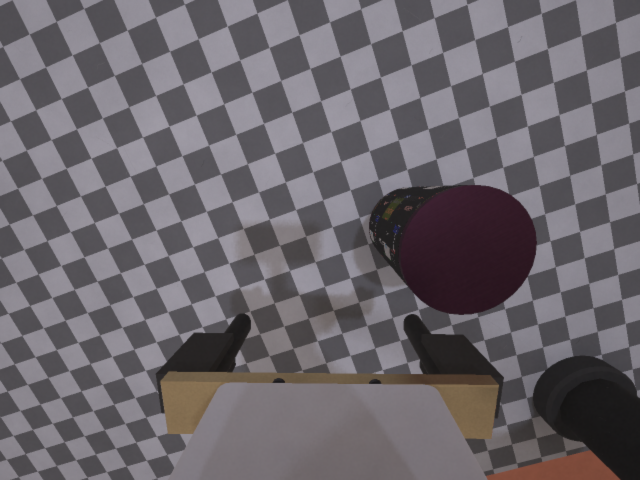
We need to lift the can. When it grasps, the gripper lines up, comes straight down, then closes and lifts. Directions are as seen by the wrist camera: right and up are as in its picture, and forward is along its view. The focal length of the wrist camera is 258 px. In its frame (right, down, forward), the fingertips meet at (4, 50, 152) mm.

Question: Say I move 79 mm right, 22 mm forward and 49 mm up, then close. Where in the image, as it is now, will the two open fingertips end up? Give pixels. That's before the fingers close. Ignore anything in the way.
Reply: (375, 240) and (510, 240)

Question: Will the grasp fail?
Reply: No.

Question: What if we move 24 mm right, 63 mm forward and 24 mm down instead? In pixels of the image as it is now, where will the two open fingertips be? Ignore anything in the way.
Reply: (300, 327) and (407, 328)

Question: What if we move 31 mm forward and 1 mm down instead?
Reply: (262, 310) and (388, 311)

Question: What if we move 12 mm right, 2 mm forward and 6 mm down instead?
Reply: (272, 332) and (423, 333)

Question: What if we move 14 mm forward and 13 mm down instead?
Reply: (257, 336) and (396, 337)
